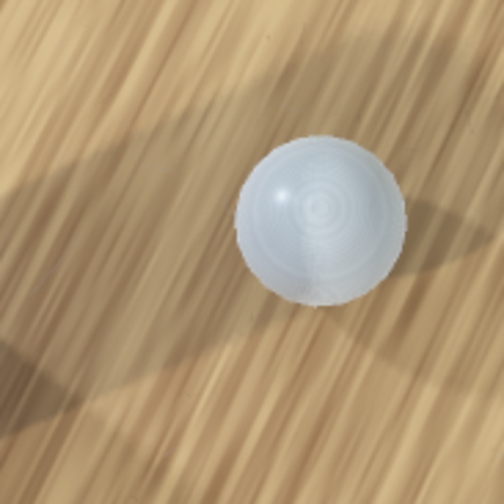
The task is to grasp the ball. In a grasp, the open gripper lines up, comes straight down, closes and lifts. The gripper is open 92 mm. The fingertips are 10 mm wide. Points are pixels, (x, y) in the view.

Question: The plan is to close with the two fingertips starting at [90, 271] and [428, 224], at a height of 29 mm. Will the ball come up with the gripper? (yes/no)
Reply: yes
